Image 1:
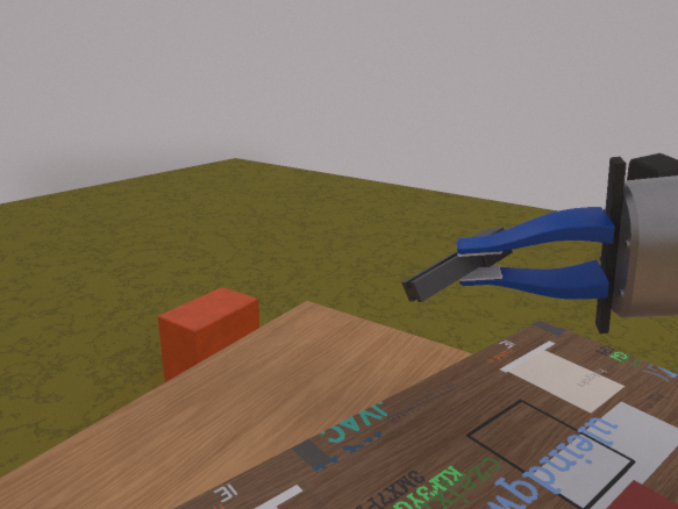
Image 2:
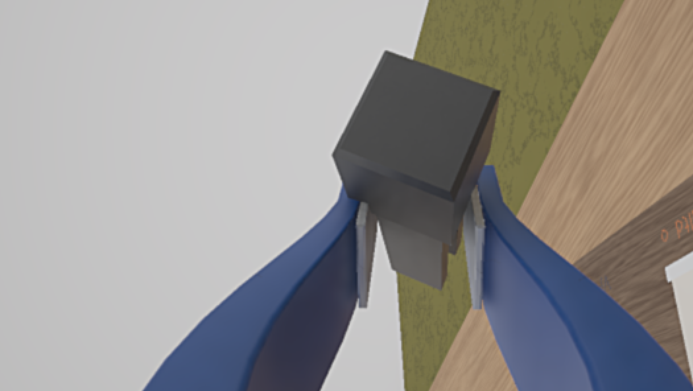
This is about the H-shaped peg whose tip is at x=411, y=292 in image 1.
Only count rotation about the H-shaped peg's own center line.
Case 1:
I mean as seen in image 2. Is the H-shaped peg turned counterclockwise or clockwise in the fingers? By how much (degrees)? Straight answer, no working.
clockwise, 22.7 degrees
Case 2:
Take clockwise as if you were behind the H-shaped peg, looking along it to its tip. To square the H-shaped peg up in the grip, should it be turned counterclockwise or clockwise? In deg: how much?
counterclockwise, 22.7 degrees
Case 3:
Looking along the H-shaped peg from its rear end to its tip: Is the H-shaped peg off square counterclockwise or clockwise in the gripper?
clockwise
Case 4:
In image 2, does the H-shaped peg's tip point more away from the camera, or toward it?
away
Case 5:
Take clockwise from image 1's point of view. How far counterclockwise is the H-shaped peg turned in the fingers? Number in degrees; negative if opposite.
22.7
